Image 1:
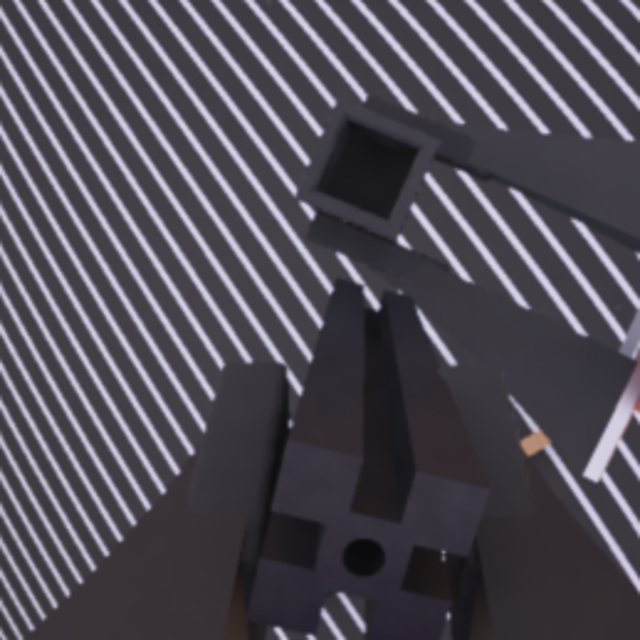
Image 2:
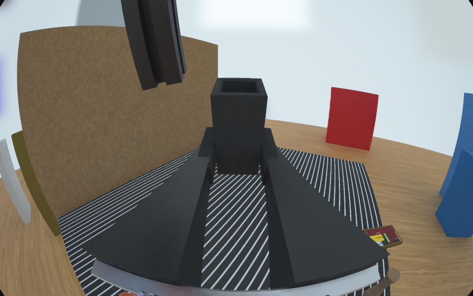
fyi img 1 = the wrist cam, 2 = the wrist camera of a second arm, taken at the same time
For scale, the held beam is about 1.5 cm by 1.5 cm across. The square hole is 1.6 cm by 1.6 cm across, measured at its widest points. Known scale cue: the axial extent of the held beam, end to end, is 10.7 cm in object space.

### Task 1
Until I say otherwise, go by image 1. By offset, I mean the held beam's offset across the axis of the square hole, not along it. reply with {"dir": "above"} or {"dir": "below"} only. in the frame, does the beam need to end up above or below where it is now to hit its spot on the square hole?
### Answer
{"dir": "above"}

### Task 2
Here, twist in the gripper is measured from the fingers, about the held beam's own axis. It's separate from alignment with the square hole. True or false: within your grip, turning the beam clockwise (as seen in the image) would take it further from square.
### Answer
True

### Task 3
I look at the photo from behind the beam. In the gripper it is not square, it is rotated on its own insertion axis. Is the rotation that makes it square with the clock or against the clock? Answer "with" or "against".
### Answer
against

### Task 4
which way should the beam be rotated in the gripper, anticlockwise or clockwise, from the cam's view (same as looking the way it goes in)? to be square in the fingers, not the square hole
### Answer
anticlockwise

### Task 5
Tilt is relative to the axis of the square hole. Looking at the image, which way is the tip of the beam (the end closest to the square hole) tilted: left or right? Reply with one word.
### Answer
left

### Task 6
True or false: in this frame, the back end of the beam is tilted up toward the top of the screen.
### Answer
False

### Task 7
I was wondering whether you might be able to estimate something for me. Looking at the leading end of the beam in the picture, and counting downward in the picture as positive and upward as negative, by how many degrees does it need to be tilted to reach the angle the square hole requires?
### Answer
+4°

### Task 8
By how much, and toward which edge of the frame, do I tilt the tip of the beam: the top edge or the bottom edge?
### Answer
4° toward the bottom edge

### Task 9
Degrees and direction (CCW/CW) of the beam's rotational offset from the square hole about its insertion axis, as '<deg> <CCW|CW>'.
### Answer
9 CCW

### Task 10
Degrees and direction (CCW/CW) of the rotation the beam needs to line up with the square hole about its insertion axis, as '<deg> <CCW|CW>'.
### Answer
9 CW
